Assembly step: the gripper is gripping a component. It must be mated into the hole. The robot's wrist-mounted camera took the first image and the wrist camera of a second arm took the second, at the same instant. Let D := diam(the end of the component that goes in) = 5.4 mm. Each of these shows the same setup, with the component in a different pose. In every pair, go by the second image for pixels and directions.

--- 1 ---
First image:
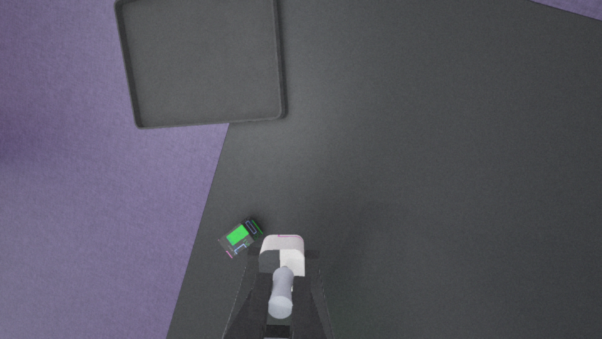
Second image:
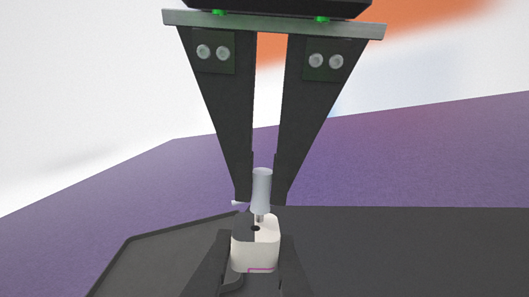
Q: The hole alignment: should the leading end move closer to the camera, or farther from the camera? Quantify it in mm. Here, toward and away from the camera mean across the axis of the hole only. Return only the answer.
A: 5.7 mm closer

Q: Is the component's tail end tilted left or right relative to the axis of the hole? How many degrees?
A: 1 degree left

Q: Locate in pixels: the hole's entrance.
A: [255, 228]

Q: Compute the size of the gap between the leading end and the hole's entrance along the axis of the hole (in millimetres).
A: 1.9

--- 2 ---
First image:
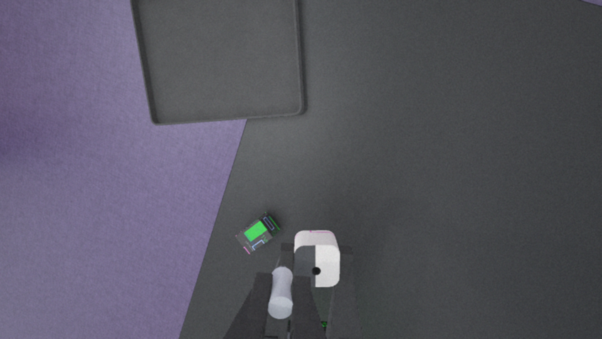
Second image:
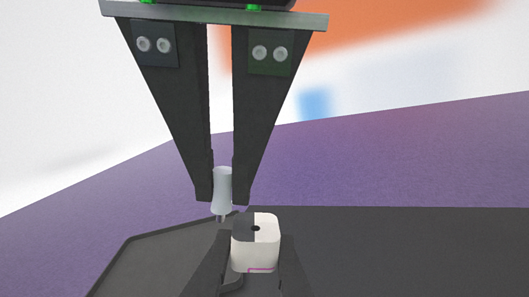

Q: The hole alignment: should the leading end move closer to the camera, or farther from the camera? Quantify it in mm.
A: 4.1 mm closer

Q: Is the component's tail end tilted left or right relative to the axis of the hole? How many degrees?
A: 2 degrees right

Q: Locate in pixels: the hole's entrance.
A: [255, 228]

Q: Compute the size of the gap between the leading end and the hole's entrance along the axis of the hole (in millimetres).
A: 2.3

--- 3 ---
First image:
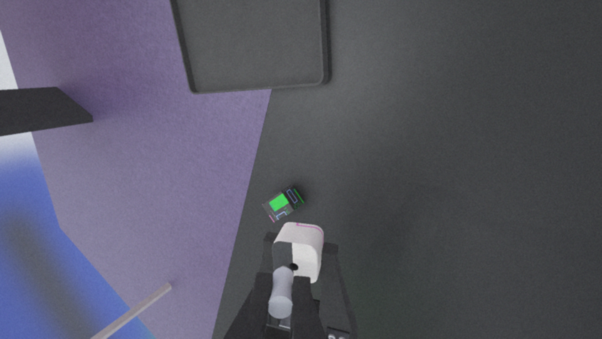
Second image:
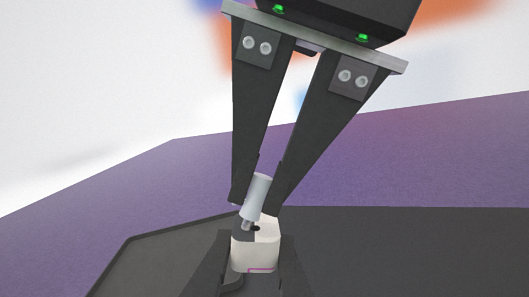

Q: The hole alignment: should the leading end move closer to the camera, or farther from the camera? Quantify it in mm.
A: 2.4 mm farther

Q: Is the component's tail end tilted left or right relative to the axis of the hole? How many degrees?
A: 15 degrees right

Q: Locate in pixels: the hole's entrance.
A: [255, 228]

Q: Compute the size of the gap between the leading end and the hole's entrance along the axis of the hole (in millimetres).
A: 1.2
